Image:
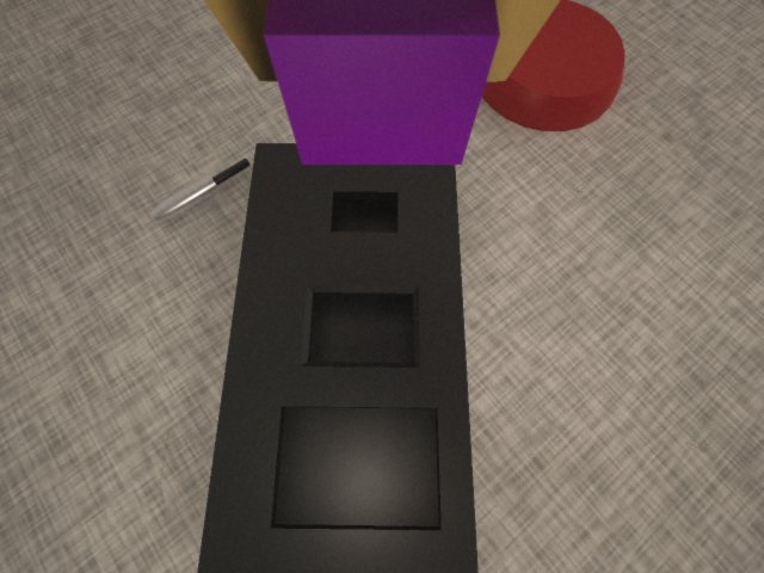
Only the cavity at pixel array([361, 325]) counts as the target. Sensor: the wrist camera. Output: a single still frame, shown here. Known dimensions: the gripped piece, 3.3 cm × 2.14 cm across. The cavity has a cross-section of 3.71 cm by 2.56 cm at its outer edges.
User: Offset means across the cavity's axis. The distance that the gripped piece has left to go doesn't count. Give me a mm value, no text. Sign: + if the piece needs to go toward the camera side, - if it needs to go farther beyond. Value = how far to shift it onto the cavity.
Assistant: 27

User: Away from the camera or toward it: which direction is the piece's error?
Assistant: Away from the camera.

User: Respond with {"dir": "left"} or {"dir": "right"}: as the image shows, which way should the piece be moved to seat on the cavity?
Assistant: {"dir": "left"}
